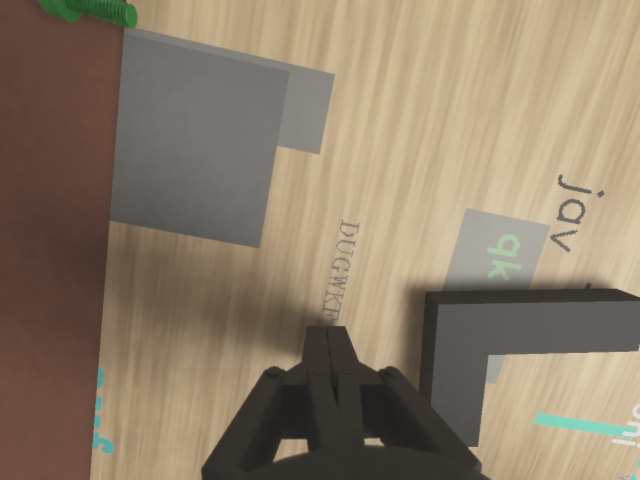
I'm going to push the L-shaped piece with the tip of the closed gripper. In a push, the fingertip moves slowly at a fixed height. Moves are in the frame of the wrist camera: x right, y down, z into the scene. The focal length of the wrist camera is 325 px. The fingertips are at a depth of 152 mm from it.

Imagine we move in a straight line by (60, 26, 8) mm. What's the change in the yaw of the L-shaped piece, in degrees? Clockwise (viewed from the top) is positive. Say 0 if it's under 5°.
-17
